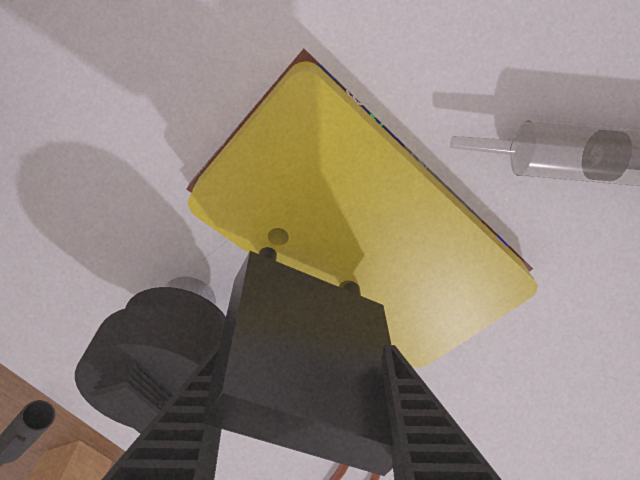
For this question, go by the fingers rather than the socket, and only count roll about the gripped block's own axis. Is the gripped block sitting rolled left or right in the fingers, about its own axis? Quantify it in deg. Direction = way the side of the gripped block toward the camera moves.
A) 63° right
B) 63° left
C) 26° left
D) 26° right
D
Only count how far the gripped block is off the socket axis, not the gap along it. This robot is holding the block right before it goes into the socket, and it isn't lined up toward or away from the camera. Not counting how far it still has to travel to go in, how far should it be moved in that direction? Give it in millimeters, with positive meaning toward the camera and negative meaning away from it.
+3 mm
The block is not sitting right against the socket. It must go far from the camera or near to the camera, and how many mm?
Near to the camera, by 3 mm.
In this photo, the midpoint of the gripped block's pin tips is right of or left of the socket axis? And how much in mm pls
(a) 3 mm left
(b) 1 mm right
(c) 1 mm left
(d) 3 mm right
c
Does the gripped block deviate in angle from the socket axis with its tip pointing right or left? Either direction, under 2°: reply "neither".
neither
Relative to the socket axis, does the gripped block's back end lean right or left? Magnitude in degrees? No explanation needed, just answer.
0°
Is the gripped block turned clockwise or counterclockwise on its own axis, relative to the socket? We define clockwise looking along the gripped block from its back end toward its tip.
counterclockwise
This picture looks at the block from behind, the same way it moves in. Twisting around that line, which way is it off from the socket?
Counterclockwise.
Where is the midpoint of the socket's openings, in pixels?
(314, 263)
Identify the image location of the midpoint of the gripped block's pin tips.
(310, 271)
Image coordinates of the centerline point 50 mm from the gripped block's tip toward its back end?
(310, 376)
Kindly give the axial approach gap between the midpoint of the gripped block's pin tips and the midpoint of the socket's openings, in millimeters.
1 mm
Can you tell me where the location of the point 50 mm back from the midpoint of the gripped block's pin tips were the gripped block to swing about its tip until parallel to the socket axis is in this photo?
(309, 375)
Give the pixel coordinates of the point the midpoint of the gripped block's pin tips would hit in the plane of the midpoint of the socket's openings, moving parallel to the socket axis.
(310, 269)
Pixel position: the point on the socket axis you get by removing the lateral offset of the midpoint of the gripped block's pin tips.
(314, 264)
